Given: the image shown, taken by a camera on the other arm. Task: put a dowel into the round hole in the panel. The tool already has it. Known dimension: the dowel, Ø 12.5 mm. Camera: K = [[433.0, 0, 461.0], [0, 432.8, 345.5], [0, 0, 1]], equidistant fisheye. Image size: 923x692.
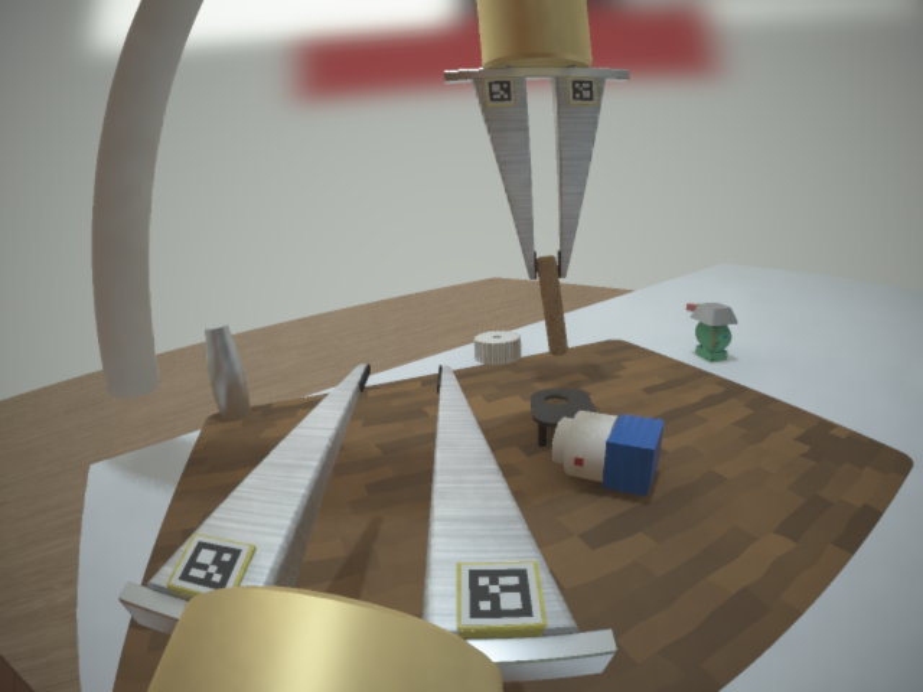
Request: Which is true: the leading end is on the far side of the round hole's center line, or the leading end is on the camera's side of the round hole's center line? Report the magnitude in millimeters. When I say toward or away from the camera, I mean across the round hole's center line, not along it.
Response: Hard to tell from this view: somewhere between 1 mm to the camera's side and 10 mm to the far side. A closer look or another angle would help.
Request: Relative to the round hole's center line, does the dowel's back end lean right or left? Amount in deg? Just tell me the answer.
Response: left, 7°
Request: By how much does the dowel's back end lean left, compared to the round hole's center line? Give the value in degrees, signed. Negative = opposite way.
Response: 7
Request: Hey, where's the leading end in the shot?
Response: (559, 353)
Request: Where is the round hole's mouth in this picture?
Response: (556, 398)
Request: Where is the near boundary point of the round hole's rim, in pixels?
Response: (556, 403)
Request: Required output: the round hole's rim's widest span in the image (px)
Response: 23 px
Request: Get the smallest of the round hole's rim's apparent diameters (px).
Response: 9 px
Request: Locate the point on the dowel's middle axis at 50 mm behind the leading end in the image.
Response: (548, 276)
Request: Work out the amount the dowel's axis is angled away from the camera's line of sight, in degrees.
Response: 72°
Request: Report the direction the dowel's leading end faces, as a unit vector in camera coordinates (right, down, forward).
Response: [0.18, 0.95, 0.27]
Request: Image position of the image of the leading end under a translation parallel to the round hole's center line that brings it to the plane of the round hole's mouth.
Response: (558, 396)
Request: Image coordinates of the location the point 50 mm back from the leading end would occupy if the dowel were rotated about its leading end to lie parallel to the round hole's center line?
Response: (557, 275)
